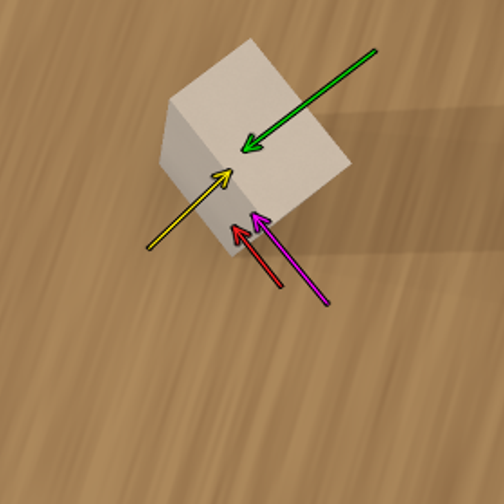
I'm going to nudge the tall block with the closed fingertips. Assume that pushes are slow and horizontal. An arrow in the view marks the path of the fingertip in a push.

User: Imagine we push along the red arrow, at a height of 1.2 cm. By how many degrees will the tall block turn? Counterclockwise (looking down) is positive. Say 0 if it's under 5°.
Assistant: -15
